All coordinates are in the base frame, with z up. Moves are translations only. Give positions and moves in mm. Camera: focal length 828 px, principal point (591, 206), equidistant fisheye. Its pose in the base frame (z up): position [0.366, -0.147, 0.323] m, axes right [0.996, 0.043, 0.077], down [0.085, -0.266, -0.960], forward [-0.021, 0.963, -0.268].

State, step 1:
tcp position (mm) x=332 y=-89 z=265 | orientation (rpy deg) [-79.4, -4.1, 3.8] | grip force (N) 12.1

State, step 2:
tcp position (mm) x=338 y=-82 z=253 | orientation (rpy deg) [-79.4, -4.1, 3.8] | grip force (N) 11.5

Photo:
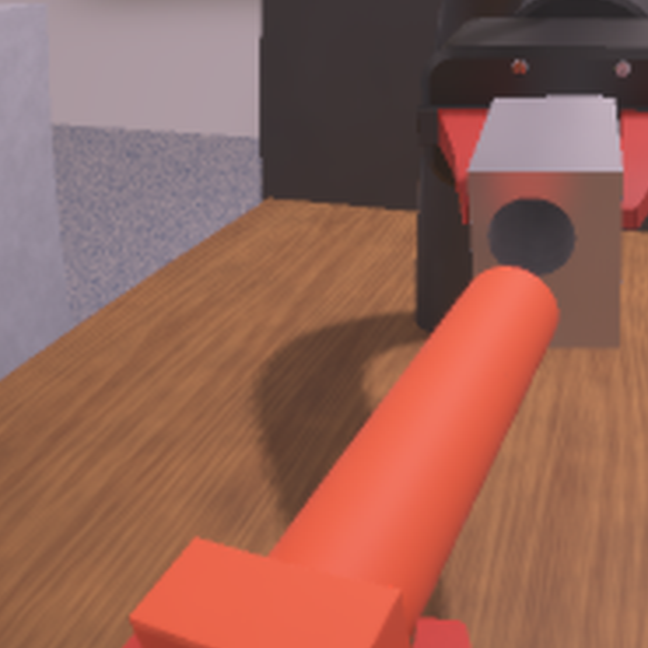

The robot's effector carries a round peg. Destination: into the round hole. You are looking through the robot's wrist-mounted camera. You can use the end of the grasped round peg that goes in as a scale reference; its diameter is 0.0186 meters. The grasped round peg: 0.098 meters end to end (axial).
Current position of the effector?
x=338 y=-82 z=253
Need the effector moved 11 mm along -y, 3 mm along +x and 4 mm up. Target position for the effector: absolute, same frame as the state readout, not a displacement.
x=341 y=-93 z=257
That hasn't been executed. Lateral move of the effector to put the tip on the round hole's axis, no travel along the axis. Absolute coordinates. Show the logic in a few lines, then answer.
Now at x=338 y=-82 z=253
Move by x=2 y=0 z=2
x: 338 + 2 = 340
y: -82 + 0 = -82
z: 253 + 2 = 255
Answer: x=340 y=-82 z=255
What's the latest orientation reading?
[-79.4, -4.1, 3.8]
